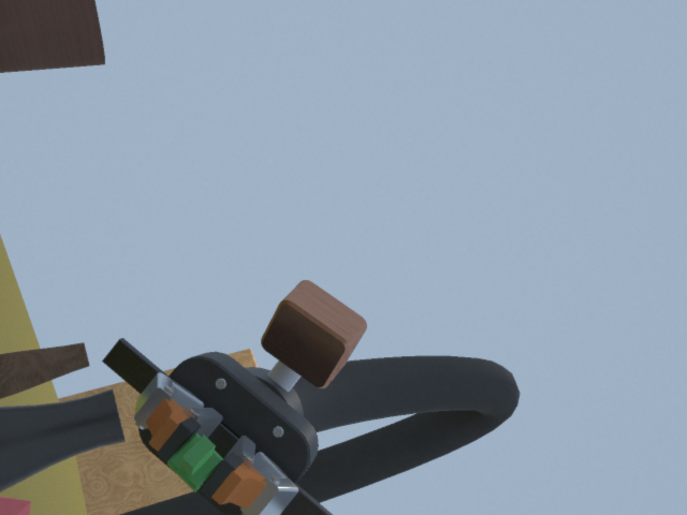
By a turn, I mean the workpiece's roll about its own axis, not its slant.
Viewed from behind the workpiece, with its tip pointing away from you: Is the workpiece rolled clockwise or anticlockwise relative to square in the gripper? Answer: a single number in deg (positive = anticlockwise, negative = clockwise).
4
